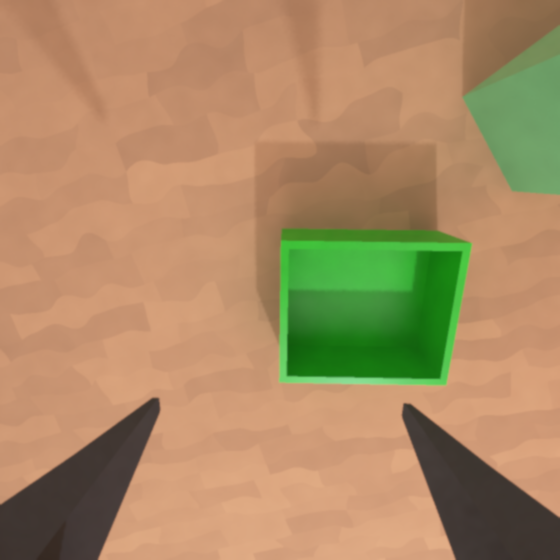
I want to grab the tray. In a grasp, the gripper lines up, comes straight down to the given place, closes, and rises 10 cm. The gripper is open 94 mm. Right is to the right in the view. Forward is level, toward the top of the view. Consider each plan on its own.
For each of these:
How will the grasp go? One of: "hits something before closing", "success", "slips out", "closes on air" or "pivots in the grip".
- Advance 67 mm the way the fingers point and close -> success
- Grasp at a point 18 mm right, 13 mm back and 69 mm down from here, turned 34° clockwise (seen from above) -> slips out
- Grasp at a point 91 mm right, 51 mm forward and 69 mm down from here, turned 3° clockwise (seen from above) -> hits something before closing
